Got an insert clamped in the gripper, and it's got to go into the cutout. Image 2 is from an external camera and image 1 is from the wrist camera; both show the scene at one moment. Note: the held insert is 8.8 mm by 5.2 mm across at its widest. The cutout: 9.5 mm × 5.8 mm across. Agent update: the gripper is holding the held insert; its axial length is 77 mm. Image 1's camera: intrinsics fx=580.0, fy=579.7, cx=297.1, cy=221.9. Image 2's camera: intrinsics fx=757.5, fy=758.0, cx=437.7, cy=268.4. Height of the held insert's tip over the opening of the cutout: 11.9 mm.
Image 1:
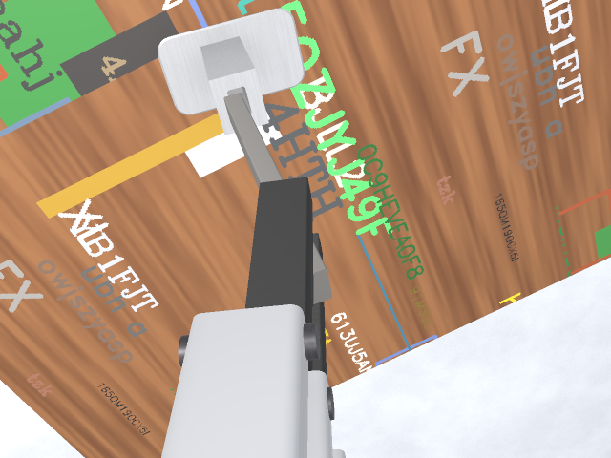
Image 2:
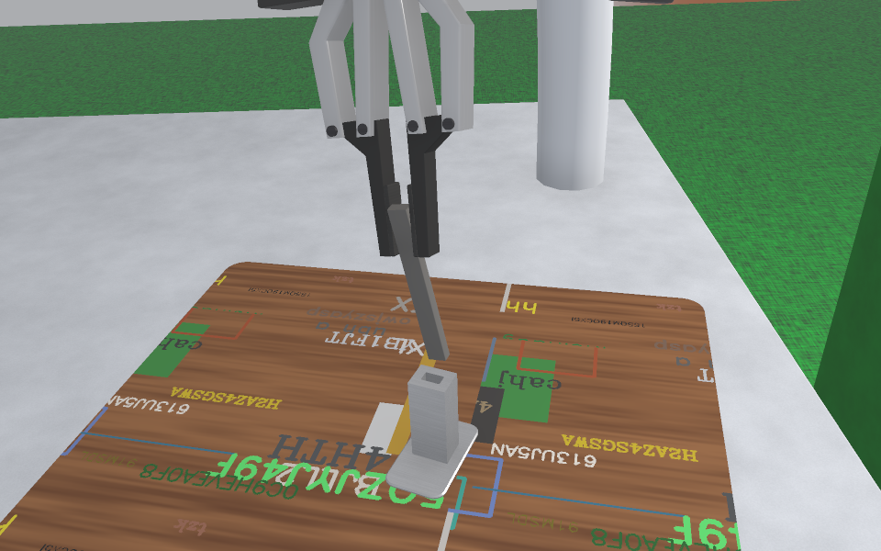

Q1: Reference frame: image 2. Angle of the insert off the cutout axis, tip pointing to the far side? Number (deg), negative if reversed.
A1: -1
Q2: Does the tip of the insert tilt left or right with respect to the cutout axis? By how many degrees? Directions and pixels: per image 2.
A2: 10° right
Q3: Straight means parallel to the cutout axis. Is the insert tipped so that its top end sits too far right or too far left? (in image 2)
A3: left
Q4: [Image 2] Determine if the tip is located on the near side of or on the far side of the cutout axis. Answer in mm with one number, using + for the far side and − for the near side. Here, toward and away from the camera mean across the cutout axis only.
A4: 0
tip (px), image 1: (235, 107)
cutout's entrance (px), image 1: (239, 102)
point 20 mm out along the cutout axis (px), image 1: (247, 124)
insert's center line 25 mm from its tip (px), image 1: (255, 151)
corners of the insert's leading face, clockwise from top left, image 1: (223, 97), (240, 92), (247, 118), (230, 123)
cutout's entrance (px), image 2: (432, 378)
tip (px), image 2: (439, 356)
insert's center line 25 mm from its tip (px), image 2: (427, 311)
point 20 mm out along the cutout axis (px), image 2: (430, 343)
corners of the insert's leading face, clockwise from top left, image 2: (432, 352), (450, 353), (445, 360), (428, 359)
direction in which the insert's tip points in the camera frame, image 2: [0.21, 0.85, 0.49]
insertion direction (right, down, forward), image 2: [0.03, 0.86, 0.51]
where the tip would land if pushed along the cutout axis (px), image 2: (439, 377)
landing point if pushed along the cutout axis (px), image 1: (231, 95)
